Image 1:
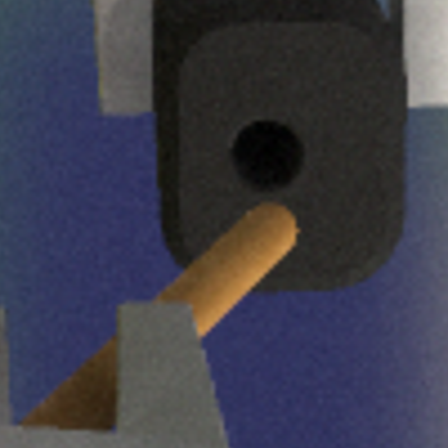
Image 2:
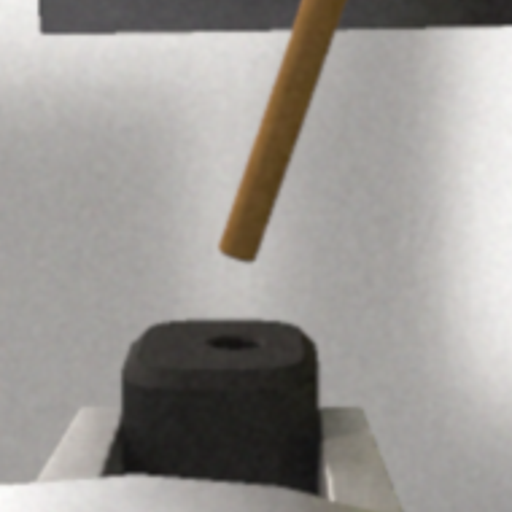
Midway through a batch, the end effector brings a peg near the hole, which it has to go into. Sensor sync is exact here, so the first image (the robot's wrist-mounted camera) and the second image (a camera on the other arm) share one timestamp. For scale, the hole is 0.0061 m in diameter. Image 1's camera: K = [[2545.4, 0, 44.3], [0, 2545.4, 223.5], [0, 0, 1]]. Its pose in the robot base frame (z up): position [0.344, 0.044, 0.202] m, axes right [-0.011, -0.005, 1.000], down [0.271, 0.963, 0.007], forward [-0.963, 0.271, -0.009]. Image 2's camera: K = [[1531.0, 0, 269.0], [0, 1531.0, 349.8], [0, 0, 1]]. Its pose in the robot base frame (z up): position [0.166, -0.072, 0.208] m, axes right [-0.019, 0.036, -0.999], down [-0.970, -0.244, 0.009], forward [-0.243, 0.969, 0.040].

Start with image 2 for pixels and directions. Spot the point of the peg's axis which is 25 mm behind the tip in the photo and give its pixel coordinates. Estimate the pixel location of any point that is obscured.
x=307, y=49

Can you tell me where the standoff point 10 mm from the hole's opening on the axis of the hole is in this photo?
x=235, y=256

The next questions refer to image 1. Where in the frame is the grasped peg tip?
x=271, y=228

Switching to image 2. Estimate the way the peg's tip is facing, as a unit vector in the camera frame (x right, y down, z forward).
[-0.33, 0.92, 0.23]

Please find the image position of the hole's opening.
x=235, y=342

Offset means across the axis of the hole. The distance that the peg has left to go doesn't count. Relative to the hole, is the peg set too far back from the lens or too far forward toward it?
Too far back from the lens, 4.2 mm.

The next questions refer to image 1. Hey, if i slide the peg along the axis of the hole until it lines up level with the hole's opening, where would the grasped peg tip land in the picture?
x=265, y=199

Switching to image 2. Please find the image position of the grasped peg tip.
x=235, y=256

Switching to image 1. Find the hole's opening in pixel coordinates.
x=265, y=154

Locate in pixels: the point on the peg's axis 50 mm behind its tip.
x=70, y=422

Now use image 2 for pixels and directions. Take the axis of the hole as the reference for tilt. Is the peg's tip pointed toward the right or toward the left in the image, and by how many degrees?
Toward the left, 19.1°

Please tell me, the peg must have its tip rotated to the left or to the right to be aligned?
To the right.

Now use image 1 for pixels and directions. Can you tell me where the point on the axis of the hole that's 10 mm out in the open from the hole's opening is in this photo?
x=271, y=183

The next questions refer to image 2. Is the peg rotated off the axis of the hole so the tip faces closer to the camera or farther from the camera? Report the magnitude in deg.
Farther, 0.5°

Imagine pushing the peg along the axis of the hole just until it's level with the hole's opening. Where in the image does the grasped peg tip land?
x=236, y=333

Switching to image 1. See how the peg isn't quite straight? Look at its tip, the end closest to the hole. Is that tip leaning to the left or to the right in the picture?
Right

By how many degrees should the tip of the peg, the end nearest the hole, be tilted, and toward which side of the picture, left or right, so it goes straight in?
19.1° to the left
